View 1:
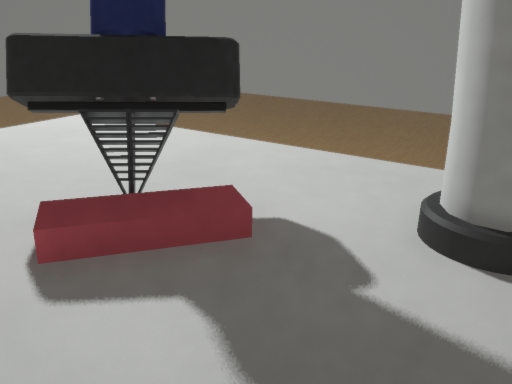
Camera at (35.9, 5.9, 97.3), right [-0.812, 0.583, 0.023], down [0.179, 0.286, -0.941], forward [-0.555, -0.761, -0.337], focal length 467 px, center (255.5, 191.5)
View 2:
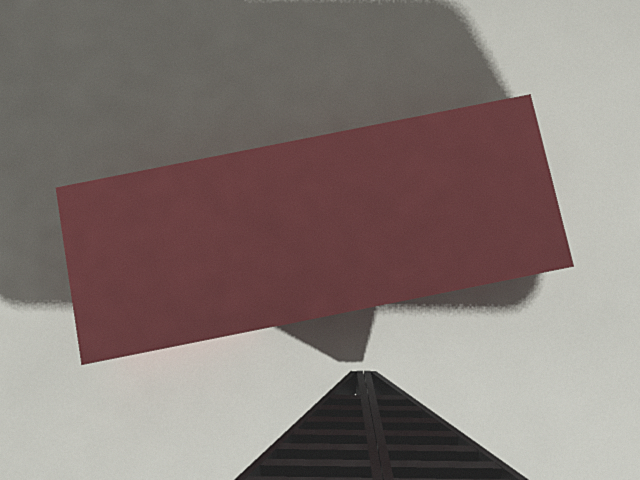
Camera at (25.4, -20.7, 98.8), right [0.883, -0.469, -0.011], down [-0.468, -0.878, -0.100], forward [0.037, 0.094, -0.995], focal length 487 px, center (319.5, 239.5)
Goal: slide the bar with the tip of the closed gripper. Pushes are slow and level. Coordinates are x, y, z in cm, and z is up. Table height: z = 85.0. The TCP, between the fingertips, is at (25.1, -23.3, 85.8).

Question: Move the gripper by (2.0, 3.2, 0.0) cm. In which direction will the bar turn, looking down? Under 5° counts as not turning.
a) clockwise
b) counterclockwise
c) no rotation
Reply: b

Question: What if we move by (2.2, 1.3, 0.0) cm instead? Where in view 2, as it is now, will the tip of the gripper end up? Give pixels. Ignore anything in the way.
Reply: (412, 296)
